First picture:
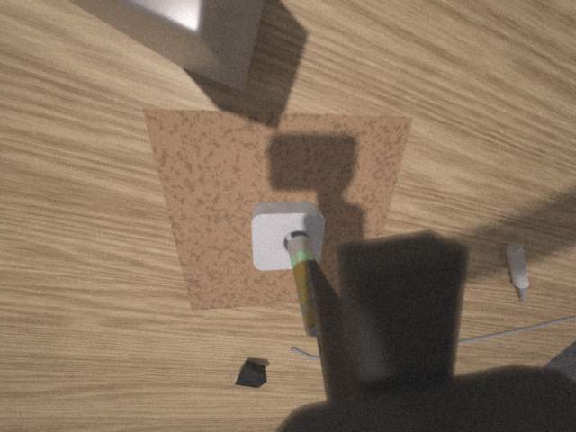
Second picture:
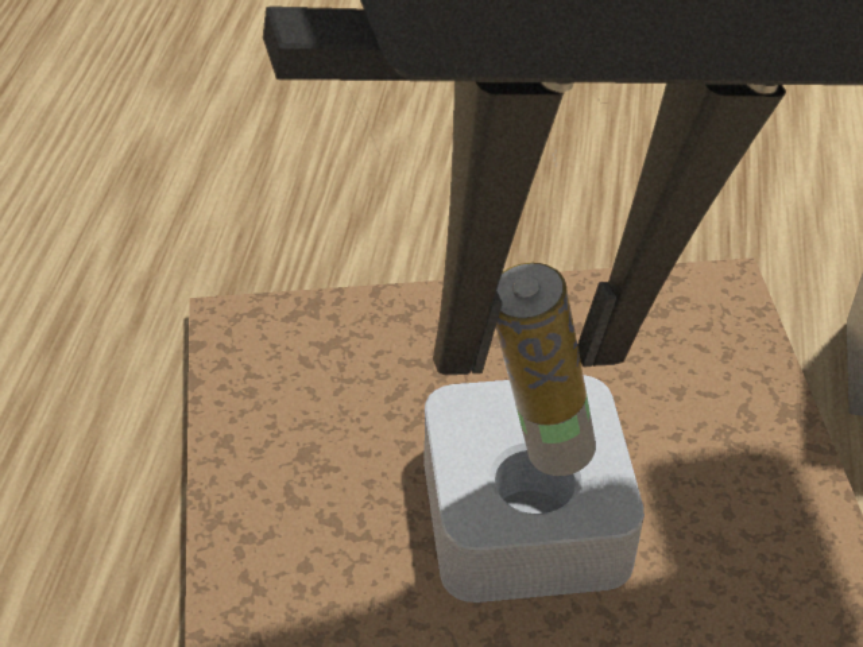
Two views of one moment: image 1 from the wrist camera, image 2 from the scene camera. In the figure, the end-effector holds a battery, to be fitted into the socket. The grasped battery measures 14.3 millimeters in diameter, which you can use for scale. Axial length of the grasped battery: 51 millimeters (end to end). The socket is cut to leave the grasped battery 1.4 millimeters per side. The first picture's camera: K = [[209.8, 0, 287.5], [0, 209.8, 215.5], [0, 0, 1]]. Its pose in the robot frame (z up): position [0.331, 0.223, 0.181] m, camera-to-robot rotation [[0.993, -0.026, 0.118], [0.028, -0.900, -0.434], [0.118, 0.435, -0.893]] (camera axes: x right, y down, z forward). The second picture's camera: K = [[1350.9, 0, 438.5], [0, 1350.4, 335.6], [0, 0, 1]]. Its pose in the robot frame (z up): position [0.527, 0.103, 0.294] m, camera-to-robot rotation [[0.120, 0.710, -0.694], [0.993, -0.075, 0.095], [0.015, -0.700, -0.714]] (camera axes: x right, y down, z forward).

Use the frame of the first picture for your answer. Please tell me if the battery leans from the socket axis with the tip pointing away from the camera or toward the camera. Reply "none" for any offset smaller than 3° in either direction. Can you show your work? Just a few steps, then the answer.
Tip at (299, 243)
20 mm back along its center line: (306, 271)
If it were straight, that would be at (305, 265)
The difference has a component of 6.6 px away from the camera
At about 1.49 px/mm, that's 6.6 / 1.49 = 4.4 mm
Its tail end leans asin(4.4 / 20) = 13° that way, so its tip points toward the camera
=> toward
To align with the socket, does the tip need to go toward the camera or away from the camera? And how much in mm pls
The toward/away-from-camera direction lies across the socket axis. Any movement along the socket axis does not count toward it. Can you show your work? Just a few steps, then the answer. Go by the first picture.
The first picture: tip at (299, 243), socket at (297, 243)
The second picture: tip at (562, 448), socket at (535, 477)
Let g be the gap along the axis, d the offset away from the first picture's camera, and s the offset to the right in the first picture
s ≈ 0.9 mm
In the first picture it looks 0.5 mm out along the axis: 0.57 g + 0.82 d = 0.5
In the second picture it looks 6.7 mm out along the axis: 0.63 g - 0.4 d - 0.67 s = 6.7
Solving: g = 8.3 mm, d = -5.2 mm
=> away, 5.2 mm
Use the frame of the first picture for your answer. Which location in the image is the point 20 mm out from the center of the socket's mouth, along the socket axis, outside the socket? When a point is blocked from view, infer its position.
(303, 262)
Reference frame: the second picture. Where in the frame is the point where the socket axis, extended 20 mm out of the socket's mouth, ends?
(542, 415)
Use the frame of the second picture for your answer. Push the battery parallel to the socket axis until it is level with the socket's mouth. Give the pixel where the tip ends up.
(558, 473)
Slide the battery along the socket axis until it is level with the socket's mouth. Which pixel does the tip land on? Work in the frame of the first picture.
(296, 236)
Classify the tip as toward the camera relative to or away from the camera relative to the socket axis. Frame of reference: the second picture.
away
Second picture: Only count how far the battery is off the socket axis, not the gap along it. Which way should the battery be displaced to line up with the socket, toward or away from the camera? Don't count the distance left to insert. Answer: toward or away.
toward
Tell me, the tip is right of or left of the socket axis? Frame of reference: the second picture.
right
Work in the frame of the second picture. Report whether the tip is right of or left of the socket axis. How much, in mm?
right, 4.8 mm
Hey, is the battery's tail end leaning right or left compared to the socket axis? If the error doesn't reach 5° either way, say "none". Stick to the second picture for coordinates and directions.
left
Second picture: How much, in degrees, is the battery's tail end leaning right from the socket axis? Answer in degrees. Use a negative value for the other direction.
-11
